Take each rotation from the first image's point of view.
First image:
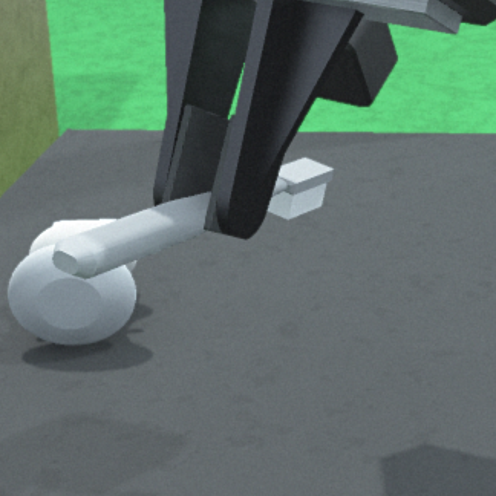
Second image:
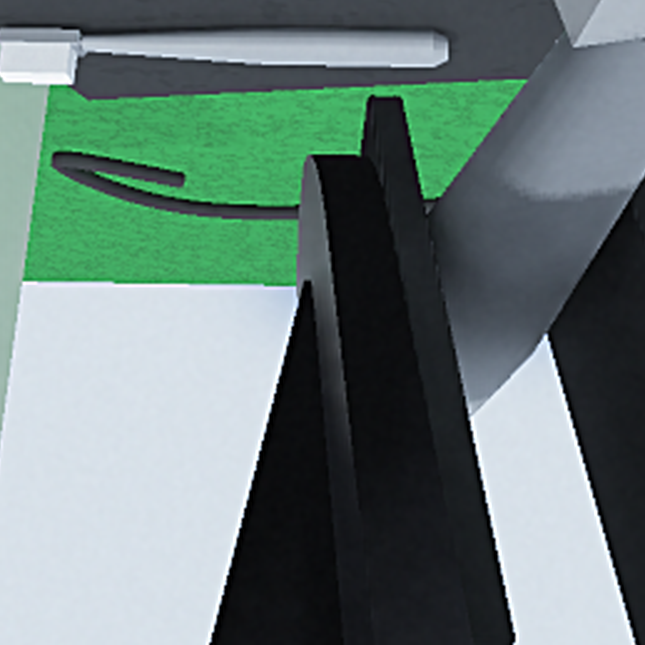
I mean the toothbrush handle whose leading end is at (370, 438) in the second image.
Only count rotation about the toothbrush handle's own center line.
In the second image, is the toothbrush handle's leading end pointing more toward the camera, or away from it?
Away
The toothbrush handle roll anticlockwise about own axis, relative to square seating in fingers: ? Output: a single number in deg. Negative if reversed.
-9.0
